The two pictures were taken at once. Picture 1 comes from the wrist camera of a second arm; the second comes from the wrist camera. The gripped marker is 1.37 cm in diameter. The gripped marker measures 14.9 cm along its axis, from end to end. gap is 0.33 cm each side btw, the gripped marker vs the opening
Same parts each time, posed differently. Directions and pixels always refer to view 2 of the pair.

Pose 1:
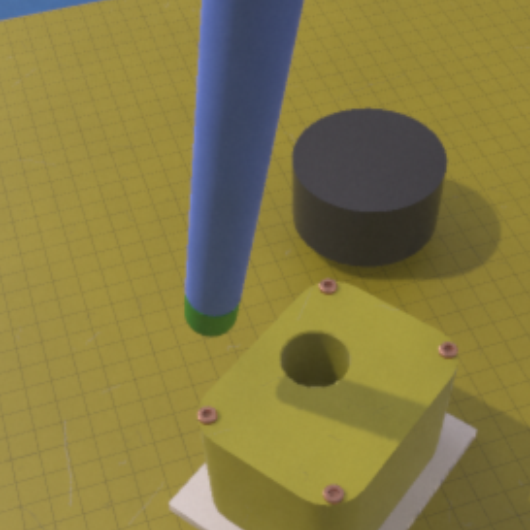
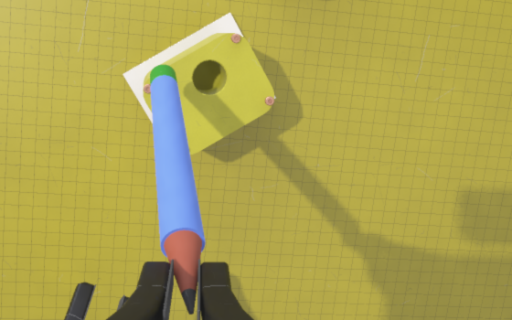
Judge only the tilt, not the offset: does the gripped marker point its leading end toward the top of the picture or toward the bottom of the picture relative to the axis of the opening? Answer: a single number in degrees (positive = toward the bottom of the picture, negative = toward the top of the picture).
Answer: -20

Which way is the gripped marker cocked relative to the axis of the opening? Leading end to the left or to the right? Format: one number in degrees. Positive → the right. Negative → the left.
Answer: -1

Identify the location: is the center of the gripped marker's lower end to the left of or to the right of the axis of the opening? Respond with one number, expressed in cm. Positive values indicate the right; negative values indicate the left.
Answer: -2.9
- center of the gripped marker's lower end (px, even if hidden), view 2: x=162, y=75
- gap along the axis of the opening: 2.9 cm

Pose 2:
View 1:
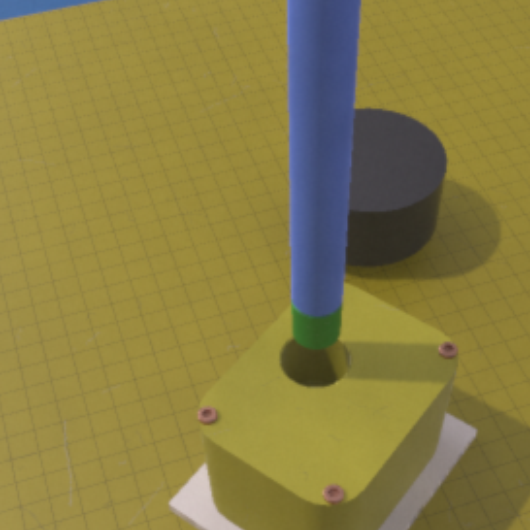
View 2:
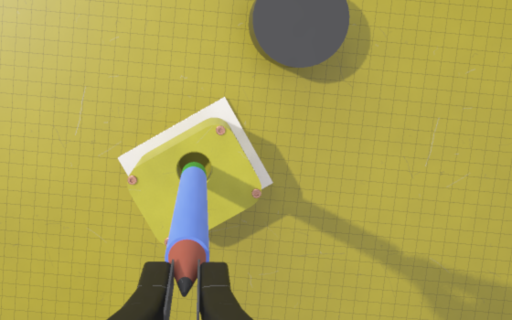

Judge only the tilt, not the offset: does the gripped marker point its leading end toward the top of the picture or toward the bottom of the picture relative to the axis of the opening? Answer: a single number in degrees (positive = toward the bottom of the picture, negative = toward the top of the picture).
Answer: 0

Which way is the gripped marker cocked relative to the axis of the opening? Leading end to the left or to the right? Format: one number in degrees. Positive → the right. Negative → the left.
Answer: 0

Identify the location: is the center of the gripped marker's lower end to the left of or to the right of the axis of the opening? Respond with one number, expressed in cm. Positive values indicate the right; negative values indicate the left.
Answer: 0.0
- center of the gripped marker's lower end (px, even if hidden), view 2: x=194, y=173
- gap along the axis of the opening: 1.2 cm

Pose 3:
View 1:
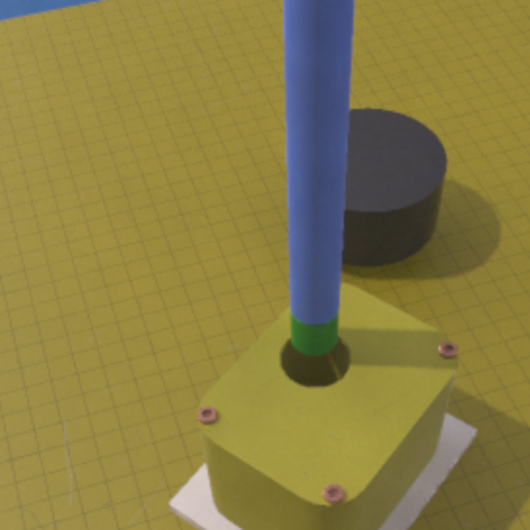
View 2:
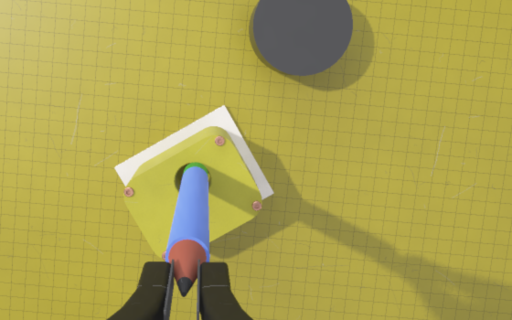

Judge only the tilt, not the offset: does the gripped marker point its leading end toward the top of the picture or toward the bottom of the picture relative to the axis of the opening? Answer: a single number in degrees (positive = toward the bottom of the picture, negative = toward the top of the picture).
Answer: 0

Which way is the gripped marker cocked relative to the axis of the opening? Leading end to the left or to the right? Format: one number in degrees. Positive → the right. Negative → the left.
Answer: 0

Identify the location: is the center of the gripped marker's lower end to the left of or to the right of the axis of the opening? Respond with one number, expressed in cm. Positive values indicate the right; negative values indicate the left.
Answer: 0.2
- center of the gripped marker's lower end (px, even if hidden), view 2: x=195, y=173
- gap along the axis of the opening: 0.3 cm
